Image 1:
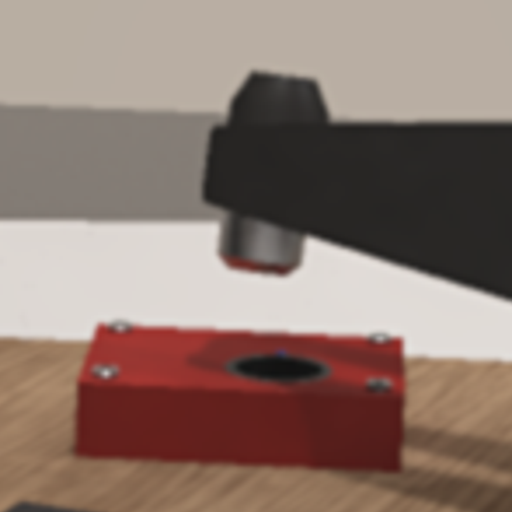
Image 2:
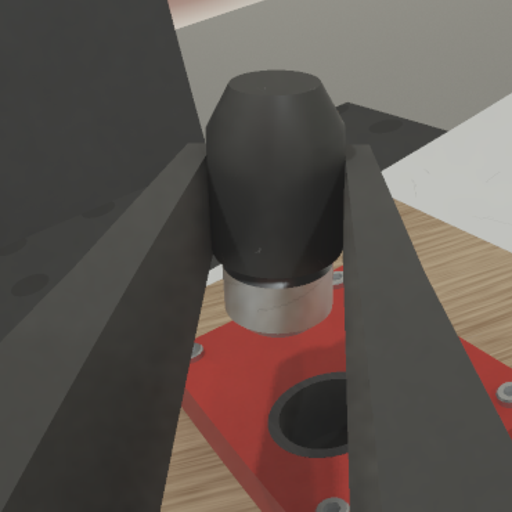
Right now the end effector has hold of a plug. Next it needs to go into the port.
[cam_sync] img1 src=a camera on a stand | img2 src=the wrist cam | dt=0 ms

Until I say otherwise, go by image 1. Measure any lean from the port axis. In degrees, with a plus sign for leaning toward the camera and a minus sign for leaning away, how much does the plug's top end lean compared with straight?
-11°
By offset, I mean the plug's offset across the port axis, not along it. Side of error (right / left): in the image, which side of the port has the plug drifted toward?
Left
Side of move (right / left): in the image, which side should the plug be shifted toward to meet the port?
Right
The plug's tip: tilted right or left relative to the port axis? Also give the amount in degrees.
5° left
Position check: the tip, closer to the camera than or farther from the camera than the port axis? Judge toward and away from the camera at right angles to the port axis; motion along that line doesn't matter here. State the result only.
closer
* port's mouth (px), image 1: (278, 368)
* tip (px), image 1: (257, 272)
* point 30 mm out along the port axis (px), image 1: (284, 229)
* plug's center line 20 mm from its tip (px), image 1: (270, 176)
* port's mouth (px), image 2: (329, 412)
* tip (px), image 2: (278, 315)
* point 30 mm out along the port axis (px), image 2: (293, 278)
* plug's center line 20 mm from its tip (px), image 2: (276, 211)
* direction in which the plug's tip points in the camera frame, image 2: [0.00, 0.95, 0.32]
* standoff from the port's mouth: 21.0 mm
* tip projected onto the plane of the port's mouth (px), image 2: (304, 404)
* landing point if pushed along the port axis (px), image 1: (253, 370)
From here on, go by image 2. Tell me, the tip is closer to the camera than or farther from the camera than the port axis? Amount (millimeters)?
4.0 mm farther
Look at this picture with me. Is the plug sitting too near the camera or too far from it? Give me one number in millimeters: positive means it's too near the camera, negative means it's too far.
-4.0 mm
